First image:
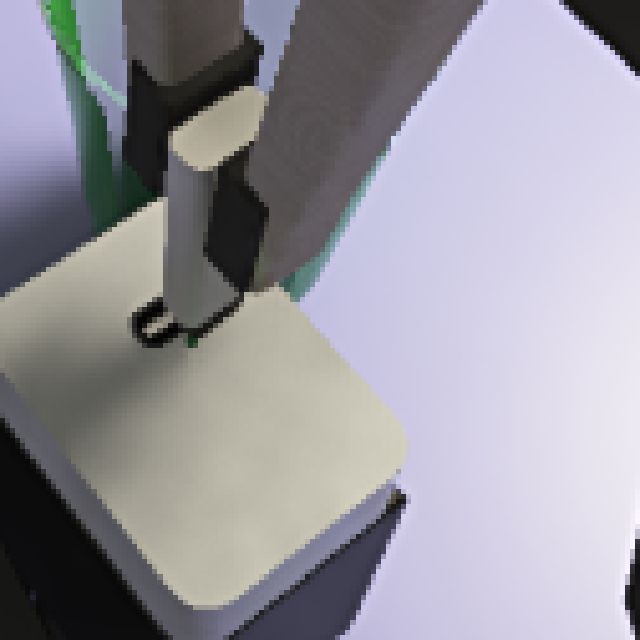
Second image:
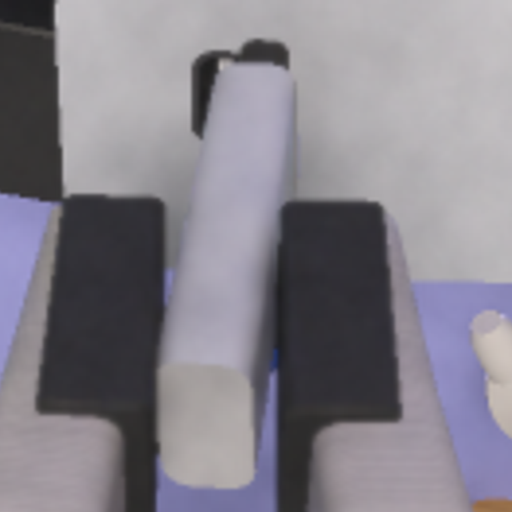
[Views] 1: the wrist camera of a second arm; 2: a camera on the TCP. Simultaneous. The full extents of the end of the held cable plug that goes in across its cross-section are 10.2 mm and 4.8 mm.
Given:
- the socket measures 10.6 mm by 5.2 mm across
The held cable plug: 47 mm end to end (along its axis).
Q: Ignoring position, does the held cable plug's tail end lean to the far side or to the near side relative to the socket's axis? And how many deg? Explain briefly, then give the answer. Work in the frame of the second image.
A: If it were straight, the held cable plug would be seen about 38° from end-on
It's seen about 37° from end-on
Its tail end leans 38 - 37 = 1° to the near side, so its tip points to the far side
So: 1° to the near side
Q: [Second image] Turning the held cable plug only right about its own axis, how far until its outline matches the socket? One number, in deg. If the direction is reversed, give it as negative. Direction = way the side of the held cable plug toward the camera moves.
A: 3
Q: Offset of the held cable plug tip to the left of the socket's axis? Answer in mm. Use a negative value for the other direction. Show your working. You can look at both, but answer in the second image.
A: Tip at (265, 79), socket at (224, 98)
Gap along the axis ≈ 2.2 mm
Pushed straight in, it lands at (266, 66)
Its miss has a component of 39.6 px right
Scale that way ≈ 9.88 px/mm
Offset = 39.6 / 9.88 = 4.0 mm
So: -4.0
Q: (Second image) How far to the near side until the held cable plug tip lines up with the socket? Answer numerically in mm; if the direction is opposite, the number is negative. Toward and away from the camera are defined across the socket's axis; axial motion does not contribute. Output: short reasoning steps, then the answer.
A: The second image: tip at (265, 79), socket at (224, 98)
The first image: tip at (210, 312), socket at (168, 315)
Let g be the gap along the axis, d the offset away from the second image's camera, and s the offset to the right in the second image
s ≈ 4.0 mm
In the second image it looks -2.3 mm out along the axis: 0.62 g + 0.78 d - 0.01 s = -2.3
In the first image it looks 1.1 mm out along the axis: 0.45 g - 0.59 d - 0.67 s = 1.1
Solving: g = 2.3 mm, d = -4.7 mm
So: -4.7
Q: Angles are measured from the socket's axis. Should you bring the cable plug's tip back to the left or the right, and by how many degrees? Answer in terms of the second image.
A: The left, 4°
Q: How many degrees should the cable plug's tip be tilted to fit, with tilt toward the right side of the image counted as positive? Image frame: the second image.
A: -4°
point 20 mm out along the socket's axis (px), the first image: (176, 250)
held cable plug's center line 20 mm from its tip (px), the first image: (216, 240)
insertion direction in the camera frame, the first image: [-0.05, 0.59, 0.81]
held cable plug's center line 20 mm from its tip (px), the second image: (243, 210)
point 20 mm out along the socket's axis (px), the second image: (212, 230)
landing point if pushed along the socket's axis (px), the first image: (209, 319)
